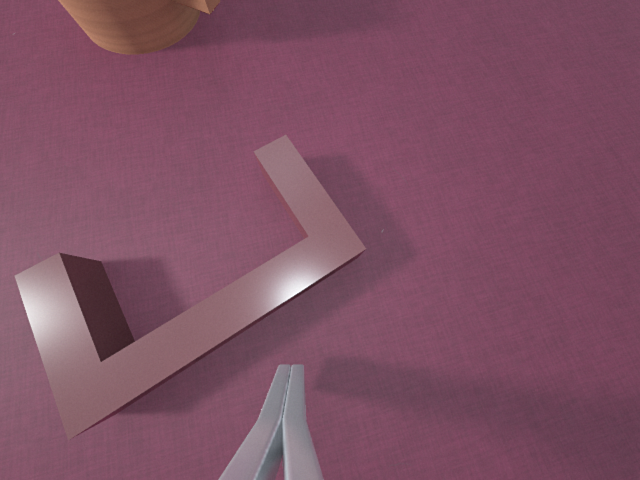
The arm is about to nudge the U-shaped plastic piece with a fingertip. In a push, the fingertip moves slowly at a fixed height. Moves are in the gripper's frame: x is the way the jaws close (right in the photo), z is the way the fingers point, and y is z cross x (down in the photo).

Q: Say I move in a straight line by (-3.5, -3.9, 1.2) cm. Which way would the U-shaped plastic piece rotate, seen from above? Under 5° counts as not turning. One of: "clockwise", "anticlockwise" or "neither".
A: neither

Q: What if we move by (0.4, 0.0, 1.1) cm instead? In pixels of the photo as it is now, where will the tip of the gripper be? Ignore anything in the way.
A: (301, 366)
